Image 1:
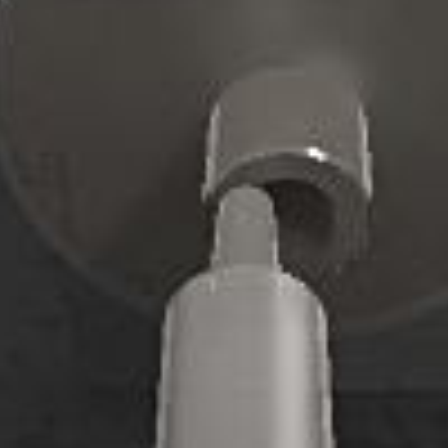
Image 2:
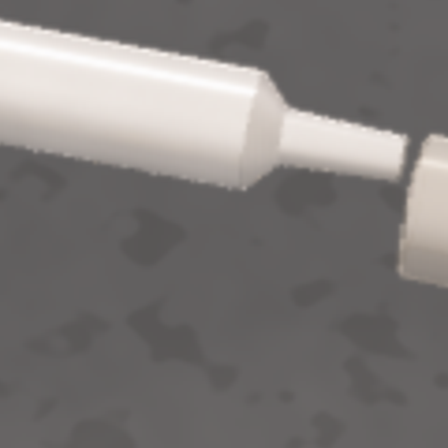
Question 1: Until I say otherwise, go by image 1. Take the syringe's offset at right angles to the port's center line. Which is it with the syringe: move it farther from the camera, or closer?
Move it farther from the camera, 2.4 mm.
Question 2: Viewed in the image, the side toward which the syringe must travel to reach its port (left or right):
Right
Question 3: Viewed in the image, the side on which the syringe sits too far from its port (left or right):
Left
